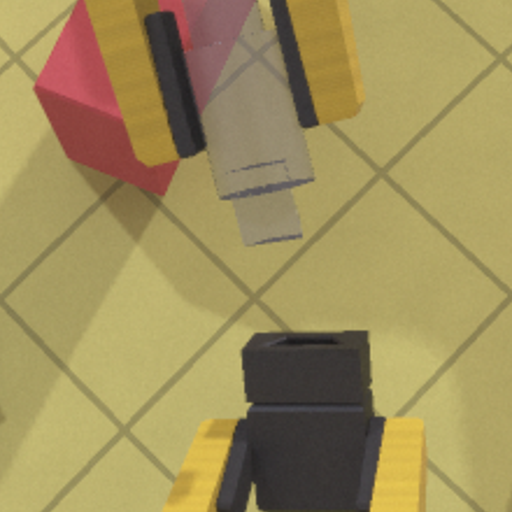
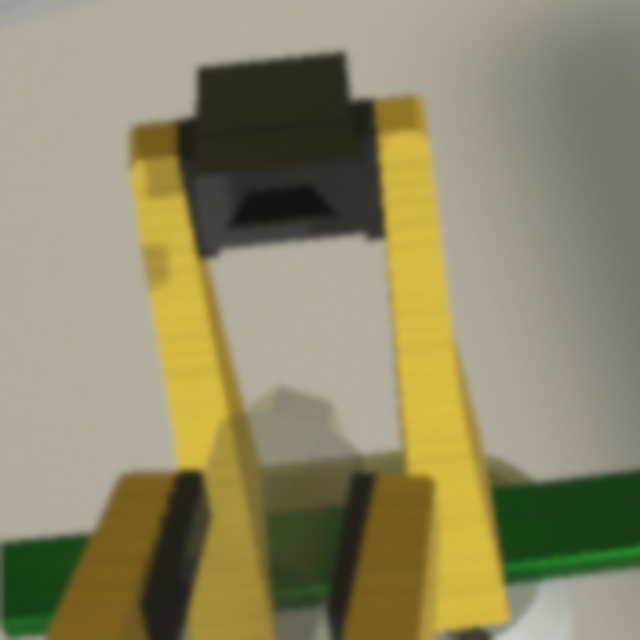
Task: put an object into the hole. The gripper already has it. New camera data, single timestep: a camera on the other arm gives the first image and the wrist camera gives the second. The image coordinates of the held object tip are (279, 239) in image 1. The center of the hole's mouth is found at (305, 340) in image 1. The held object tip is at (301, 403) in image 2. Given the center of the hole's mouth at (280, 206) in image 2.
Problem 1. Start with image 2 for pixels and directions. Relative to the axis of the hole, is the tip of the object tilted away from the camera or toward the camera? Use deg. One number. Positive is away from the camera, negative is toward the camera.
-1
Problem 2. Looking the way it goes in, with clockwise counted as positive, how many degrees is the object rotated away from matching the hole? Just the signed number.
+21
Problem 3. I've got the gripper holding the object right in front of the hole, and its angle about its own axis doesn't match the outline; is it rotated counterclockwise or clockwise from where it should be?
It's rotated 21° clockwise from where it should be.
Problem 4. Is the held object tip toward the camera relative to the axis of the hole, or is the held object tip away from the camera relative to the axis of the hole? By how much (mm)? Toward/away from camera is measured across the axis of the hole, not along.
11.6 mm away
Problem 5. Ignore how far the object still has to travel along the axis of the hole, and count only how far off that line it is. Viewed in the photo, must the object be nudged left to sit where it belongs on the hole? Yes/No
Yes
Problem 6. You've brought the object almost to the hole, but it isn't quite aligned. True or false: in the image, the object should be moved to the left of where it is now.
True
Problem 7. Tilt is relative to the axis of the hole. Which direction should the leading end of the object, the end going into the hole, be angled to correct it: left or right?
left
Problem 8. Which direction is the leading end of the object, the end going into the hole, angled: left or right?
right
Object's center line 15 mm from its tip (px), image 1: (248, 120)
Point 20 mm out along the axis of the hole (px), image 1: (295, 192)
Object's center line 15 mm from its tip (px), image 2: (277, 511)
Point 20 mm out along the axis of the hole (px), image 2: (287, 325)
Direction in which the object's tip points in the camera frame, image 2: [0.01, -0.55, 0.83]
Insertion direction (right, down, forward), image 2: [-0.18, -0.53, 0.83]
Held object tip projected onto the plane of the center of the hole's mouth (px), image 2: (295, 305)
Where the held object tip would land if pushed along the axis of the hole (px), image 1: (289, 366)
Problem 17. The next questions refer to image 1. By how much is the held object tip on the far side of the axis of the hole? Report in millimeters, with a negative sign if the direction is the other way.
-11.4
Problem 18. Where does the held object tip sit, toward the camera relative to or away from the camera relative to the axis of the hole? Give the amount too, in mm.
11.4 mm toward
